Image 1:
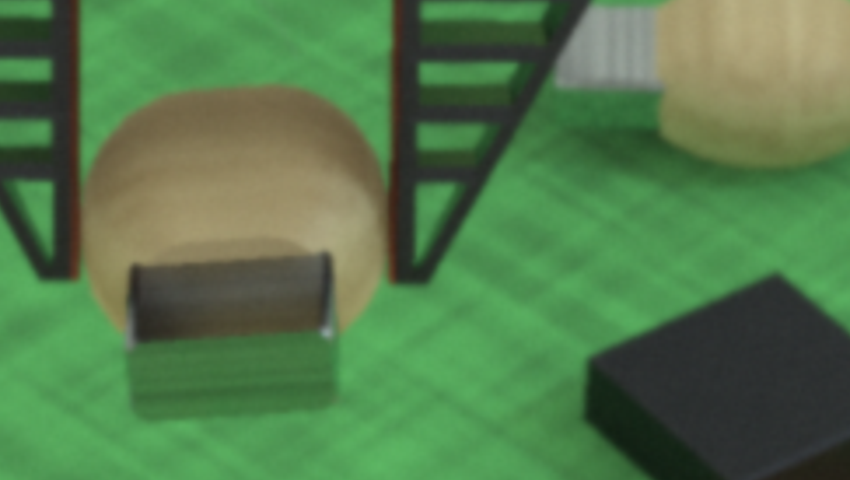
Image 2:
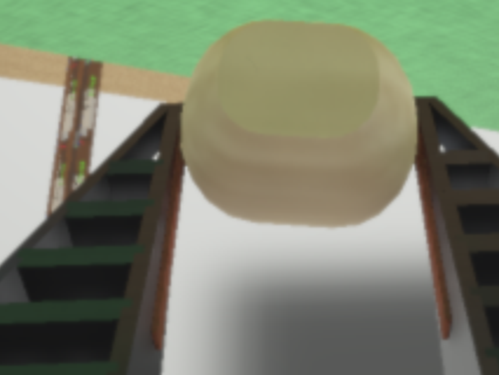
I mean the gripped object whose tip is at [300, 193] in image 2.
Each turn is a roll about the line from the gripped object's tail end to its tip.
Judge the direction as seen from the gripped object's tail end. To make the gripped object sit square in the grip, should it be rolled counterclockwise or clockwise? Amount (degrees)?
5° counterclockwise

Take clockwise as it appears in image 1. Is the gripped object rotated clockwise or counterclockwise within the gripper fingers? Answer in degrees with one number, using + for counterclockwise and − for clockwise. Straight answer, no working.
5

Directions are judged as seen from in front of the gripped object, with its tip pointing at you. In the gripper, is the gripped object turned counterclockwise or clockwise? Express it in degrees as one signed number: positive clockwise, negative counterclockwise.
-5

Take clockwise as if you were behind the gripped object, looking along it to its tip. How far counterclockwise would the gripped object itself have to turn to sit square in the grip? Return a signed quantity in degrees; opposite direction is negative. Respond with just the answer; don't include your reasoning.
5
